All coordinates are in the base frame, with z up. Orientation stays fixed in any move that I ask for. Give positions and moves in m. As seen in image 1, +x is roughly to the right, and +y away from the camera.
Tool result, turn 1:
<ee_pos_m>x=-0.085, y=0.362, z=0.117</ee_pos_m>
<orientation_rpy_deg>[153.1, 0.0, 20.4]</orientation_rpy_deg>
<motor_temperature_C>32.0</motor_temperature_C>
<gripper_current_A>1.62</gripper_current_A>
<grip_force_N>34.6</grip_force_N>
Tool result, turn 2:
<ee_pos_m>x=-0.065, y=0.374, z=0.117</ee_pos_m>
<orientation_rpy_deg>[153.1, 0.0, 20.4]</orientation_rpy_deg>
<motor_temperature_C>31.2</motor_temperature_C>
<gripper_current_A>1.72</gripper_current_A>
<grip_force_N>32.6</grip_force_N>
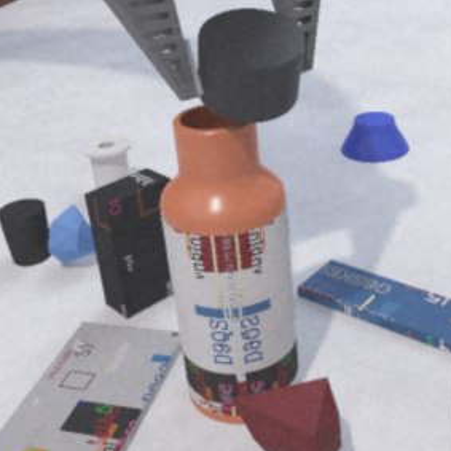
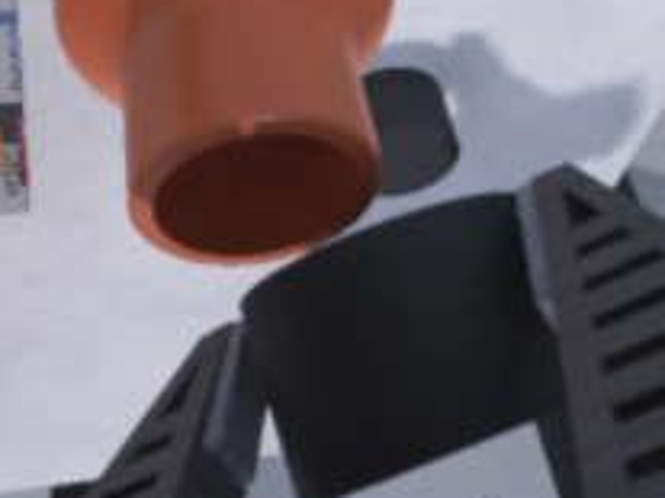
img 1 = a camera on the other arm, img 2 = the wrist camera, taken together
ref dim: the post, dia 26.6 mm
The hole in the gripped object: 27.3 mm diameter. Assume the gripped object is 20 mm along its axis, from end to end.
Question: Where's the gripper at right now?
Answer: x=-0.065, y=0.374, z=0.117

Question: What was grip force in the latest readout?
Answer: 32.6 N
